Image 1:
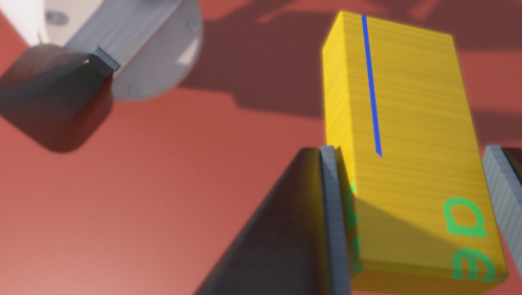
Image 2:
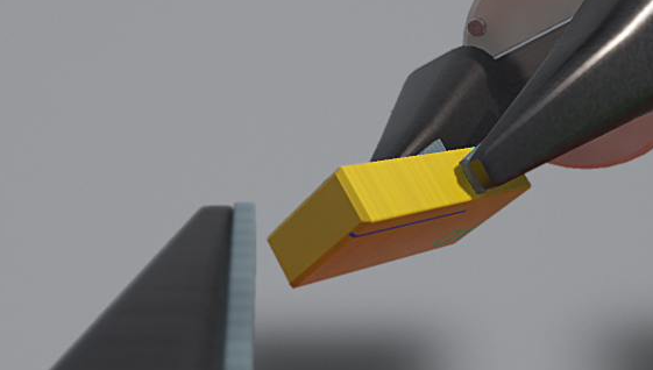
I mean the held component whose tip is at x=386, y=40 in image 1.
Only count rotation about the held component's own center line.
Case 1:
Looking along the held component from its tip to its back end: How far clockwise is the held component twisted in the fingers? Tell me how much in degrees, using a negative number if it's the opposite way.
-15
